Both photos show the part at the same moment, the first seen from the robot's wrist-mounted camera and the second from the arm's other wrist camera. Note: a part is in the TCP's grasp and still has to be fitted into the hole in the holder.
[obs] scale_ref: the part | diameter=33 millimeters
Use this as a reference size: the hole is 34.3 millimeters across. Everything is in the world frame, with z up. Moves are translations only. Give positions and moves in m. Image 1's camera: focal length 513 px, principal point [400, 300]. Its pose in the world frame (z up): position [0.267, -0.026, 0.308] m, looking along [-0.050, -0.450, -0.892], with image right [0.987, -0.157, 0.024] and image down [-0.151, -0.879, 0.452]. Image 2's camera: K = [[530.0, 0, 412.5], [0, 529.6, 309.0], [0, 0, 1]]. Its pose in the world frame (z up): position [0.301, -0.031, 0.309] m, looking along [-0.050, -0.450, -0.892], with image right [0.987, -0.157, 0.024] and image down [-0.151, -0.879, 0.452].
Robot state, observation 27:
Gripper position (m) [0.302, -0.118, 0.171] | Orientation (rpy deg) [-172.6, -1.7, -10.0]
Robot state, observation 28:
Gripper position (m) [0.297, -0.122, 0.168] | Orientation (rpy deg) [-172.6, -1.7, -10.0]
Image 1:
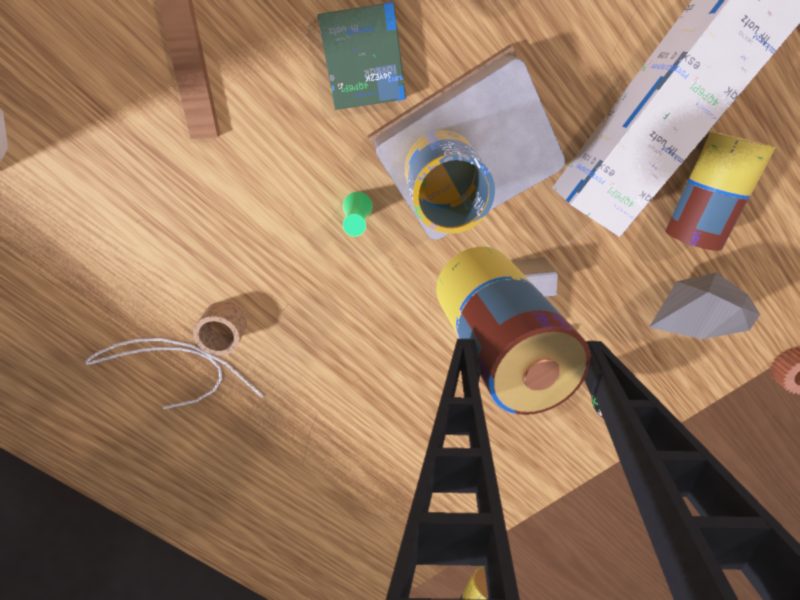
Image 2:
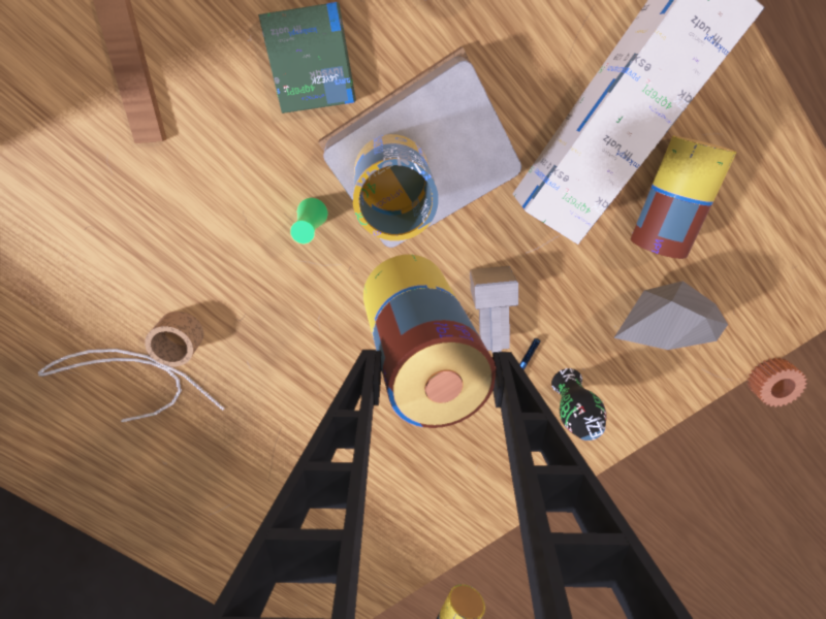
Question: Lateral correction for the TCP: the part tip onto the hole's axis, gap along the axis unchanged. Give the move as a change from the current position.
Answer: [0.002, 0.017, 0.002]
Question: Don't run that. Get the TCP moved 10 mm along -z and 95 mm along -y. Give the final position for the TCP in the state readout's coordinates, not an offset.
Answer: [0.297, -0.217, 0.158]
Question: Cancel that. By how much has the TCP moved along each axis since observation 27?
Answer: [-0.005, -0.004, -0.003]
